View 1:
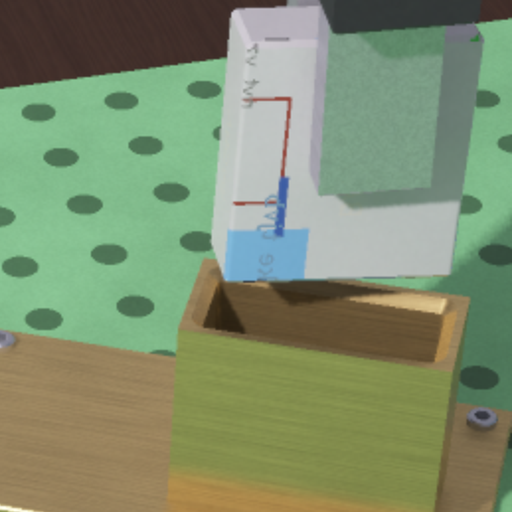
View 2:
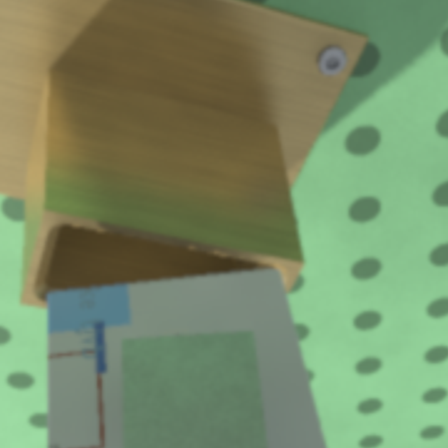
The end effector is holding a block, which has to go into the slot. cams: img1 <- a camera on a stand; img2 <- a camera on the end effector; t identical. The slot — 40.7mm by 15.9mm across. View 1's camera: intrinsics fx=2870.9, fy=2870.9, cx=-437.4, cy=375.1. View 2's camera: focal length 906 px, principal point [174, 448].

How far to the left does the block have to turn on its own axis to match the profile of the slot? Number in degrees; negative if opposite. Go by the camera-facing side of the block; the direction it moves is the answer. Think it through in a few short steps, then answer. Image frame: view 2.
Across its leading end, its midline runs from [58, 321] to [273, 298]
Matched to the slot, that would run from [59, 291] to [265, 328]
So it's rolled about 21° to the left
Answer: -21

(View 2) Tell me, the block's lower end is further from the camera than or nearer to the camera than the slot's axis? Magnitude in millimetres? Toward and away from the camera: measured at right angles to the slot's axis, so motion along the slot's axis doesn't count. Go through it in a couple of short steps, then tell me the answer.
View 2: leading end at [166, 310], slot at [160, 284]
View 1: leading end at [329, 261], slot at [324, 313]
Let g be the gap along the axis, d the offset away from view 2's camera, and s the offset to the right in view 2
s ≈ 0.7 mm
In view 2 it looks 4.6 mm out along the axis: 0.7 g + 0.71 d = 4.6
In view 1 it looks 9.2 mm out along the axis: 0.81 g - 0.57 d + 0.14 s = 9.2
Solving: g = 9.3 mm, d = -2.7 mm
Answer: nearer, 2.7 mm

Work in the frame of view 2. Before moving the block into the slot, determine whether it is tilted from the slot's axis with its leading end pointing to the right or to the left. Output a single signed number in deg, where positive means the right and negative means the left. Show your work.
Leading end at [166, 310]
10 mm back along its center line: [171, 349]
If it were straight, that would be at [169, 353]
The difference has a component of 2.1 px to the right
At about 5.93 px/mm, that's 2.1 / 5.93 = 0.4 mm
Its back end leans asin(0.4 / 10) = 2° that way, so its leading end points to the left
Answer: -2

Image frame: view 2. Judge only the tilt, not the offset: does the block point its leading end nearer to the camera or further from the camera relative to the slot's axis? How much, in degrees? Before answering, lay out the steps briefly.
If it were straight, the block would be seen about 46° from end-on
It's seen about 41° from end-on
Its back end leans 46 - 41 = 5° nearer to the camera, so its leading end points further from the camera
Answer: further, 5°
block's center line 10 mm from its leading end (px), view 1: [334, 212]
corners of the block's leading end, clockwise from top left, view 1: [215, 246], [427, 240], [445, 276], [228, 282]
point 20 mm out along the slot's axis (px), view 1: [333, 221]
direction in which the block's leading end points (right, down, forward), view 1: [0.04, 0.85, 0.53]
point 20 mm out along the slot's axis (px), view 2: [166, 367]
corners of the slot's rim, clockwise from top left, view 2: [60, 230], [279, 273], [247, 330], [42, 294]
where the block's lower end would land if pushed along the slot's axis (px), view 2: [163, 272]
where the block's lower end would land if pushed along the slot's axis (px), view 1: [325, 303]
